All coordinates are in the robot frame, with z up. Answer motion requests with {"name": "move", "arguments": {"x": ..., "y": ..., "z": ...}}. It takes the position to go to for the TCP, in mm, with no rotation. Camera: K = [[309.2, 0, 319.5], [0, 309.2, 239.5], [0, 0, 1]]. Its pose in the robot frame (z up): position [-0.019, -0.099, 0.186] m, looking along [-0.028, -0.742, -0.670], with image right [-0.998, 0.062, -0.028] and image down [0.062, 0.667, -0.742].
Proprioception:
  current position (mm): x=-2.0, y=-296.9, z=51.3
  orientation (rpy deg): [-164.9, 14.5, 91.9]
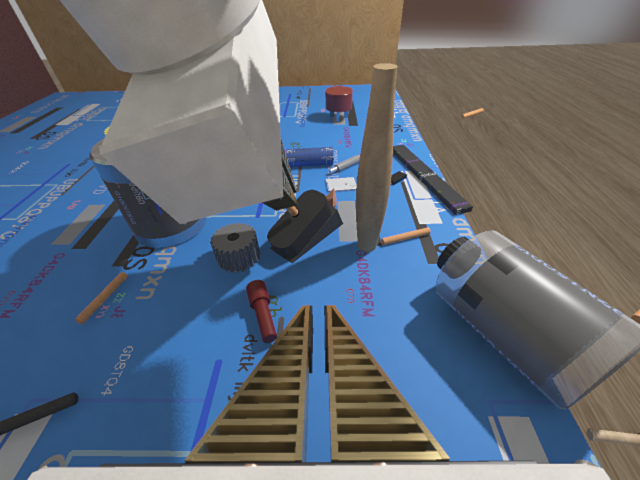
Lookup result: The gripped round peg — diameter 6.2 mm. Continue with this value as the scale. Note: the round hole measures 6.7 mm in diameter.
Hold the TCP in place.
{"name": "move", "arguments": {"x": -2.0, "y": -296.9, "z": 51.3}}
